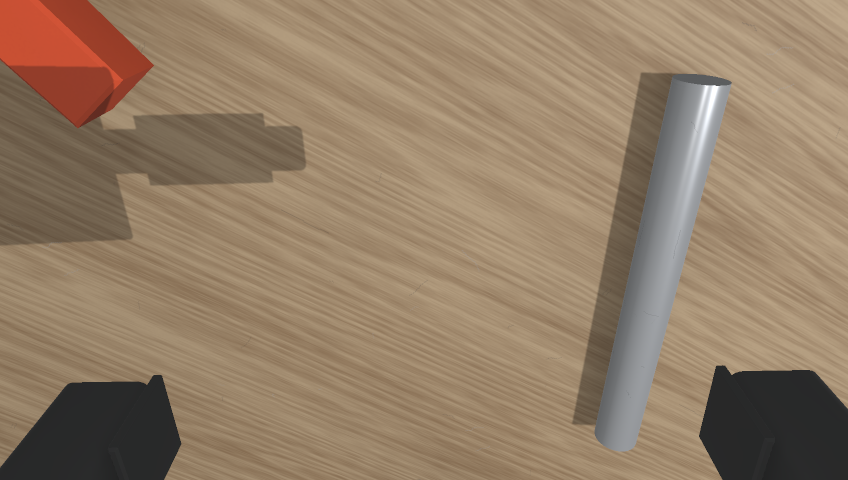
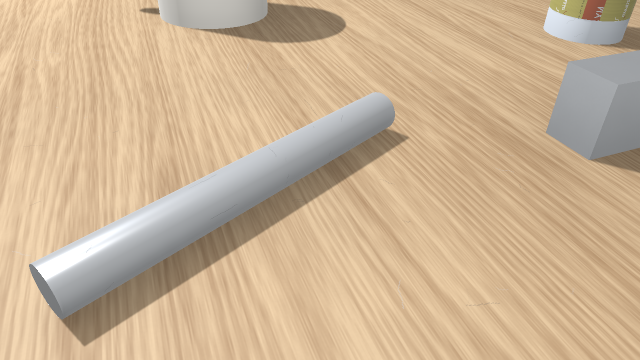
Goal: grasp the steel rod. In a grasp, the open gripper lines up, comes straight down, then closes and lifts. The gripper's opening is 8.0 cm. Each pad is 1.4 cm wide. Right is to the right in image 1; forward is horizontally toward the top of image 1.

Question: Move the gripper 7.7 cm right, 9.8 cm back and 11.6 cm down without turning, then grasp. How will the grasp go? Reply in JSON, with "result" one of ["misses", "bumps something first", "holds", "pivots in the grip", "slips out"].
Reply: {"result": "holds"}

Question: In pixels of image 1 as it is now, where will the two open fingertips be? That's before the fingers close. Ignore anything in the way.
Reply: (522, 392) and (725, 389)
